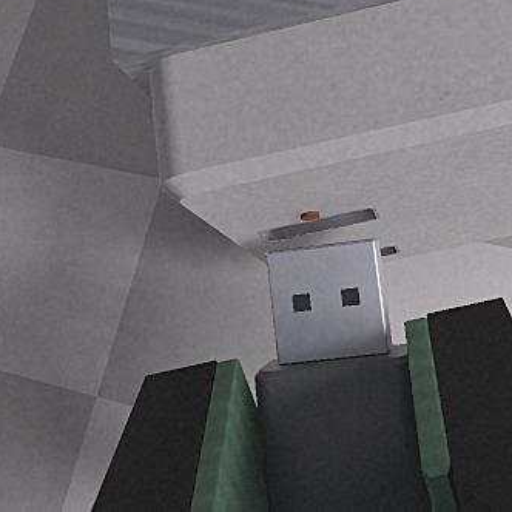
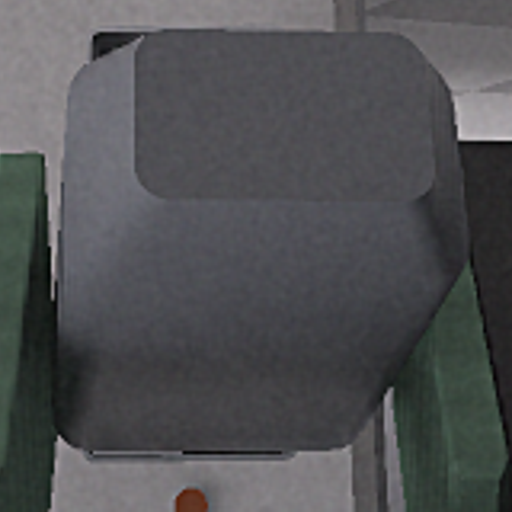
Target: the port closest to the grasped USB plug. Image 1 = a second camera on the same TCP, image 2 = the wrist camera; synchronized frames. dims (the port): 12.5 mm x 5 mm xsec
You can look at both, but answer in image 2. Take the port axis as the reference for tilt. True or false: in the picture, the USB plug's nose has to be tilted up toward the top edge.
True
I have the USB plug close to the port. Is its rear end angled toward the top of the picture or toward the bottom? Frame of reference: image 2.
Top
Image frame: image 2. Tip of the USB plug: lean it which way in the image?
Right
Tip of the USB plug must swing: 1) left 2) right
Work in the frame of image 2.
2
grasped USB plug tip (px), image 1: [322, 245]
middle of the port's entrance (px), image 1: [319, 224]
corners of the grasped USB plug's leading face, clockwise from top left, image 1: [264, 252], [273, 250], [378, 237], [374, 238]
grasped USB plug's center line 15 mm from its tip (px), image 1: [339, 385]
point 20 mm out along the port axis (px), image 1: [351, 414]
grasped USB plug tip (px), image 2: [190, 412]
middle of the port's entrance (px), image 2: [190, 410]
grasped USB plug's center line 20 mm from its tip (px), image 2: [222, 309]
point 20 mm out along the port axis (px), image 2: [190, 407]
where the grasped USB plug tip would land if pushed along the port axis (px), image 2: [190, 412]
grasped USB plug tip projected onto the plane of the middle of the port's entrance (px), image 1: [319, 224]
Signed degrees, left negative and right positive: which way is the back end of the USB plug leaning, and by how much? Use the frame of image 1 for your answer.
-2.6°
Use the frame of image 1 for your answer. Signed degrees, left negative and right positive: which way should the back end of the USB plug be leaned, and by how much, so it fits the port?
+2.6°
